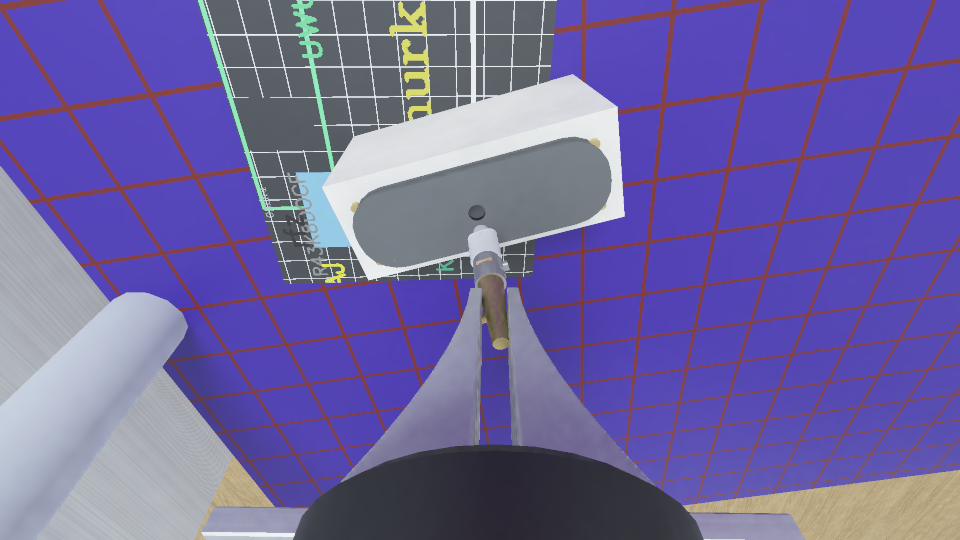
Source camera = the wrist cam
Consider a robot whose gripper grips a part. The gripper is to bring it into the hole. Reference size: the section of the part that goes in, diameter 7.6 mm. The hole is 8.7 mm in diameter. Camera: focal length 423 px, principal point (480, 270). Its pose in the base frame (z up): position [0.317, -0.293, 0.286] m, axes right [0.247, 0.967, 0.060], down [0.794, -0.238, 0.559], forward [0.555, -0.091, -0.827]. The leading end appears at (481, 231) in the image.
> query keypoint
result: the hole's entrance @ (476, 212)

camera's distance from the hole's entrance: 21.6 cm
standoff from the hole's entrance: 17 mm
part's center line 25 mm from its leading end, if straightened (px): (484, 259)
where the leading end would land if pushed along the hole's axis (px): (479, 215)
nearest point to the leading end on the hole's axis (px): (478, 229)
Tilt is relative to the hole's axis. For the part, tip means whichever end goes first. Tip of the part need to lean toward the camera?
No
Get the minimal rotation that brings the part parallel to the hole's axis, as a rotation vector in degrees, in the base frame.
[1, -3, 0]
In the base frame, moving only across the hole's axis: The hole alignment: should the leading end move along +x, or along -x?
-x
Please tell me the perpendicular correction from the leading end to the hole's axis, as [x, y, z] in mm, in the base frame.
[-1.5, -0.8, 0.0]
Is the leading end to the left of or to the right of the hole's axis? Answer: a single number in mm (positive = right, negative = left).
1
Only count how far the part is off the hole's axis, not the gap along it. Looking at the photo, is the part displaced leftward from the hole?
No
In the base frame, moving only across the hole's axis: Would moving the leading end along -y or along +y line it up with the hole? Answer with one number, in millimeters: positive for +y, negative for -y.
-1
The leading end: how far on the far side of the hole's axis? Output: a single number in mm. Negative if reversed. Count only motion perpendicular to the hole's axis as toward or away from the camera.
1
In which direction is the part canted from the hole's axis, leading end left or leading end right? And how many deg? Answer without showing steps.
1° left
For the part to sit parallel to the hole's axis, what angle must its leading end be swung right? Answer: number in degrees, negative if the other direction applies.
1
